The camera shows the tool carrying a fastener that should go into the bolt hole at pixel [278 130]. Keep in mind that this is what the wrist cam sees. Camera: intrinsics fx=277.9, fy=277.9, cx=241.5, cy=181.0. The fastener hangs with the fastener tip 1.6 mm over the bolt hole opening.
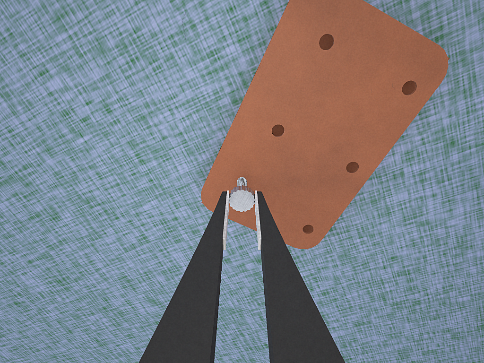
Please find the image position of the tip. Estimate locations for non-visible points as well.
x=241, y=181

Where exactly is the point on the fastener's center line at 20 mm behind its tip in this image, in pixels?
x=241, y=198

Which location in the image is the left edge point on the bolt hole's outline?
x=271, y=130

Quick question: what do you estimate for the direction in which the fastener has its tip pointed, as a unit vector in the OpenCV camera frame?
[0.00, -0.48, 0.88]

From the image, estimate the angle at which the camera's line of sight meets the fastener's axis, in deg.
29°

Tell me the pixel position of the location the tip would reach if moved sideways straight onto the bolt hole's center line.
x=278, y=131

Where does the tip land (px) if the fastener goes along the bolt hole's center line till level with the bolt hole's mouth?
x=242, y=179

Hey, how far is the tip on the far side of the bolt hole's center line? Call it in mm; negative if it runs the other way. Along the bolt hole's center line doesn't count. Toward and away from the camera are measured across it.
31.3

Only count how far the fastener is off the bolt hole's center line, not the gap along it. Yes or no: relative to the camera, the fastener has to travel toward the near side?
Yes

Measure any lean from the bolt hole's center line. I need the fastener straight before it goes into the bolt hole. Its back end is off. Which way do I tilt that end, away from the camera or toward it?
Toward the camera.

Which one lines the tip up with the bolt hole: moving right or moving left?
Right

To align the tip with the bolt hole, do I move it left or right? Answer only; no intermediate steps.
Right

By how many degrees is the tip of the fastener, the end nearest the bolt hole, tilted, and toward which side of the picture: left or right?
4° to the left

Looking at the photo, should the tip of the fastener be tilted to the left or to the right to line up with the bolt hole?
To the right.
